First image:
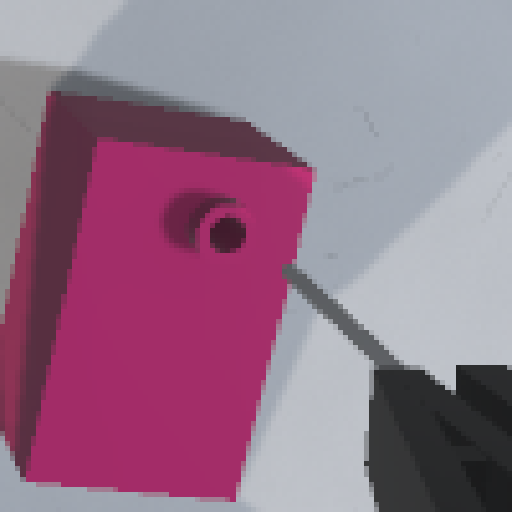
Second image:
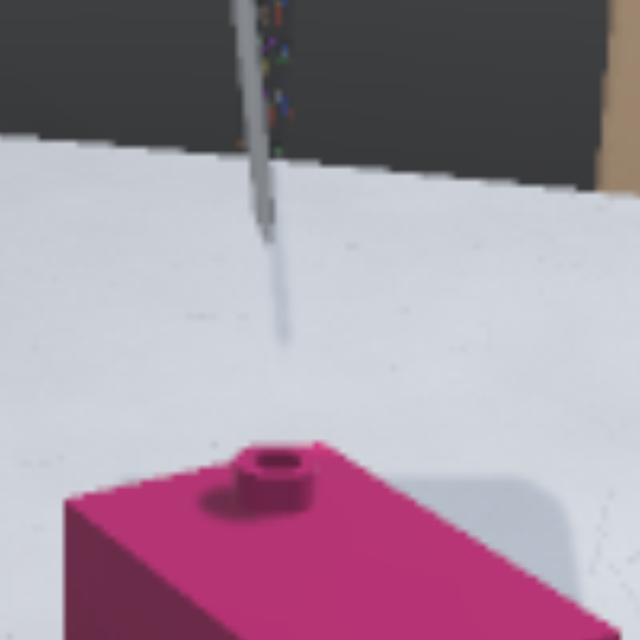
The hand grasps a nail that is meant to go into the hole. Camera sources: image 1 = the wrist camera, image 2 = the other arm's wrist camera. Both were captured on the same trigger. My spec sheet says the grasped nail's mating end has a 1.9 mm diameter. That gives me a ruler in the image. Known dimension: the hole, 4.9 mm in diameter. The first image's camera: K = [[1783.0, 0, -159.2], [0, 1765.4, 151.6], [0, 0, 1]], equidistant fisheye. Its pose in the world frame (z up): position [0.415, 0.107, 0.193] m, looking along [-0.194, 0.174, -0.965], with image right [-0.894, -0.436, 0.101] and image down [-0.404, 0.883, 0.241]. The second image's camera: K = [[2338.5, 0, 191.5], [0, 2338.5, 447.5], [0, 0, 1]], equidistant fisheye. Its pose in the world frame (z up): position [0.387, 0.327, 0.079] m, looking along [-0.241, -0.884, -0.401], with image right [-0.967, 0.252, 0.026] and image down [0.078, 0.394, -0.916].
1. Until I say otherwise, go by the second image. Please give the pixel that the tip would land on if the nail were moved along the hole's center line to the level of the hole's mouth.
[259, 452]
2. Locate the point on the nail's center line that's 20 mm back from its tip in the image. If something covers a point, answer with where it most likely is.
[247, 36]
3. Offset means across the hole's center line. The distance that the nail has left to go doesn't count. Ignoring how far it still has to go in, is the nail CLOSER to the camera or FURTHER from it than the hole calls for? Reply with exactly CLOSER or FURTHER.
FURTHER
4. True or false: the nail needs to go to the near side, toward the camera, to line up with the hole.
True
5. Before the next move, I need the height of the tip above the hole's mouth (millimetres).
20.7 mm
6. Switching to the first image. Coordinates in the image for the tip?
[284, 266]
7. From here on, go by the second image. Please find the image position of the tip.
[267, 246]
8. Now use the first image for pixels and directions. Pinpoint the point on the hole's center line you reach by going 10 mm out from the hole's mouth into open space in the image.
[252, 258]
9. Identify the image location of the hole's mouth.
[227, 235]
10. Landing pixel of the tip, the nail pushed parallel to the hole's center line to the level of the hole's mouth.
[228, 216]
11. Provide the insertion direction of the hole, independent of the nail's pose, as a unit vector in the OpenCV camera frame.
[-0.10, -0.24, 0.97]
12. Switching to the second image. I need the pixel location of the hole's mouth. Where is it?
[276, 460]
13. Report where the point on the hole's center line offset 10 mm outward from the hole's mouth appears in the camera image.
[280, 362]
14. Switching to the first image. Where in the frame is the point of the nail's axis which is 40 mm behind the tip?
[386, 362]
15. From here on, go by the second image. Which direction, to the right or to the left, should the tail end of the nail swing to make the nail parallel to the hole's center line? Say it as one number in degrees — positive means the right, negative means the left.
7
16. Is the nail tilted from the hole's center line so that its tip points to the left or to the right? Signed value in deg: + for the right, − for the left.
7
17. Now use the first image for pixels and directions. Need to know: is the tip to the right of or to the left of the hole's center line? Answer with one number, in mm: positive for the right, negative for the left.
0.0
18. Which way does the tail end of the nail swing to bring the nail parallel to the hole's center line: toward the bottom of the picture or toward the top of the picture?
down
